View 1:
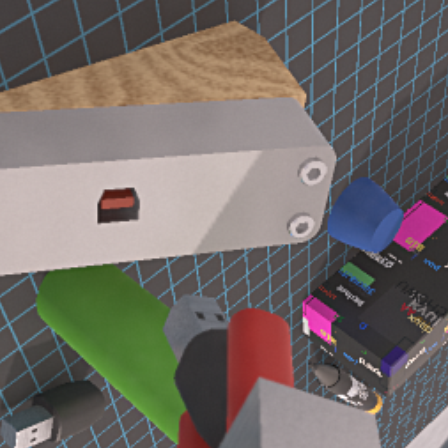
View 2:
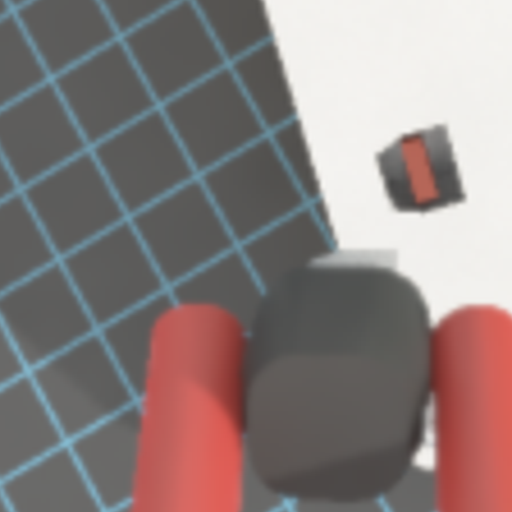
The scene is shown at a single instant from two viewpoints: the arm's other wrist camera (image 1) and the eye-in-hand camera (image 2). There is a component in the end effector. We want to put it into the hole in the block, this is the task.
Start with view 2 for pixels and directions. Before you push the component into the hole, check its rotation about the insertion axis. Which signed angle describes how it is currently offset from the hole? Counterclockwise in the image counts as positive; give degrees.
-16°
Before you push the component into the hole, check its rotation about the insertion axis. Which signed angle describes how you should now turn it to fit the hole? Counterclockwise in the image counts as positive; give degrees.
+16°
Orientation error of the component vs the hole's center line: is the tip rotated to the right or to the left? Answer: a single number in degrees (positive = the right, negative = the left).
4
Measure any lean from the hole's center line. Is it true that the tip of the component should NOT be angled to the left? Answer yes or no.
no
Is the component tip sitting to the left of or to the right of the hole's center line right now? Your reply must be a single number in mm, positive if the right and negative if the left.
-7.1
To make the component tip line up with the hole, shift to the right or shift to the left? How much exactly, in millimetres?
7.1 mm right
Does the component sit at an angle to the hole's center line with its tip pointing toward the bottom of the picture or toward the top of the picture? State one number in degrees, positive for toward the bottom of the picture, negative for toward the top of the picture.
1
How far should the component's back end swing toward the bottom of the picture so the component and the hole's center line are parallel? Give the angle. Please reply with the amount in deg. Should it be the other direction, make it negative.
1
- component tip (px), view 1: [191, 313]
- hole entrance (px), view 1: [118, 205]
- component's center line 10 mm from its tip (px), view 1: [211, 351]
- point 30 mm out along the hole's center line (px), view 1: [158, 304]
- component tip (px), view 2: [354, 294]
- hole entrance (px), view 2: [419, 172]
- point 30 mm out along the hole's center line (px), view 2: [433, 260]
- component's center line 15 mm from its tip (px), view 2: [342, 357]
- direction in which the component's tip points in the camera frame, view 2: [0.07, -0.35, 0.93]
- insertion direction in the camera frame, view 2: [0.00, -0.36, 0.93]
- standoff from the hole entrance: 40.4 mm
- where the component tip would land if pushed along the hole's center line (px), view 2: [350, 169]
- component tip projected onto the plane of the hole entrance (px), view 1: [131, 175]
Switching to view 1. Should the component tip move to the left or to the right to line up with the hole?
left
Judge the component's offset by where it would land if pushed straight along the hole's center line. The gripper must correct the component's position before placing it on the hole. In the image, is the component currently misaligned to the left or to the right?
To the right
